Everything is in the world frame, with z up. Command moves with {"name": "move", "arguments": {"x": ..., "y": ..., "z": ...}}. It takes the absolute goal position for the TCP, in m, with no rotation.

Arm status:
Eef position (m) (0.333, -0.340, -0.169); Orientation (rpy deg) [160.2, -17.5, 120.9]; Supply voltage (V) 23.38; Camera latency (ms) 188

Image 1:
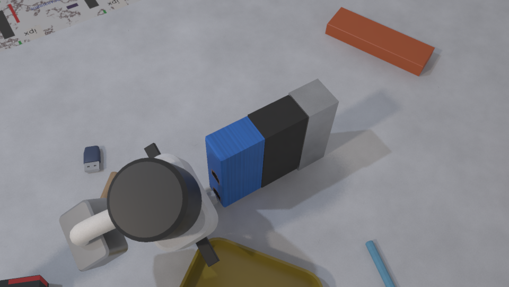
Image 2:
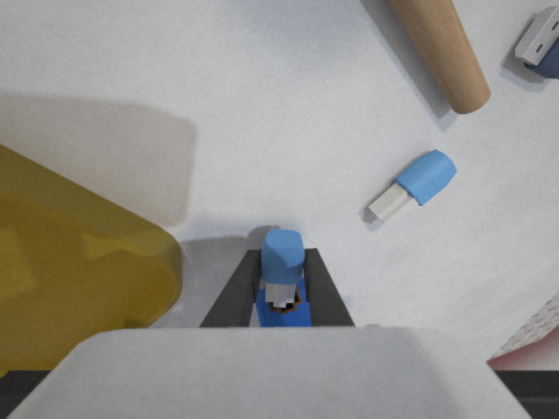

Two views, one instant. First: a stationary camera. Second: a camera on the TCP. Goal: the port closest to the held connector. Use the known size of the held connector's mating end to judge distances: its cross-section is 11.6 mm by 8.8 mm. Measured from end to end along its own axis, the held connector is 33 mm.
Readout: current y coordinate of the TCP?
-0.340
